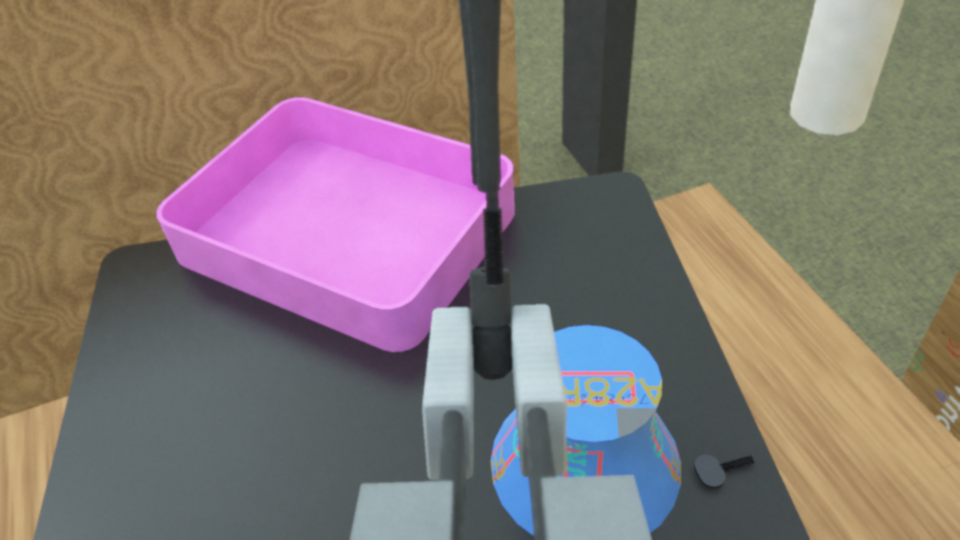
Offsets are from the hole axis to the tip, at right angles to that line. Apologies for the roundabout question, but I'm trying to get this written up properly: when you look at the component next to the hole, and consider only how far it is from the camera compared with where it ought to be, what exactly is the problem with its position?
It's too close to the camera

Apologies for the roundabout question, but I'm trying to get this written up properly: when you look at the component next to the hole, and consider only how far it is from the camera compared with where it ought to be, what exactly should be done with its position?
Move it farther from the camera

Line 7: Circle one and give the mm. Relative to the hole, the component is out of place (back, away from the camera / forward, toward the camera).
Forward, toward the camera, 16.7 mm

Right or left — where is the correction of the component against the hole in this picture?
Left

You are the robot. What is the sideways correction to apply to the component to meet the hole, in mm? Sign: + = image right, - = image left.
-0.9 mm

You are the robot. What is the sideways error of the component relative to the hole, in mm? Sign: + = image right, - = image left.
+0.9 mm
